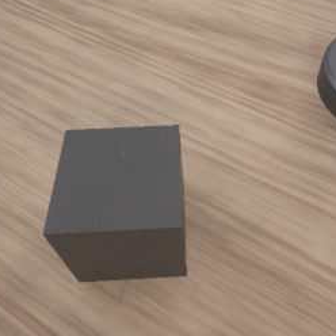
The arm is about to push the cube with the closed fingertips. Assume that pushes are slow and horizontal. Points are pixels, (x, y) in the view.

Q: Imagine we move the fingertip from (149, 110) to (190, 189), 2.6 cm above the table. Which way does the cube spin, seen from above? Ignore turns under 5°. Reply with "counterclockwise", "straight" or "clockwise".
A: clockwise
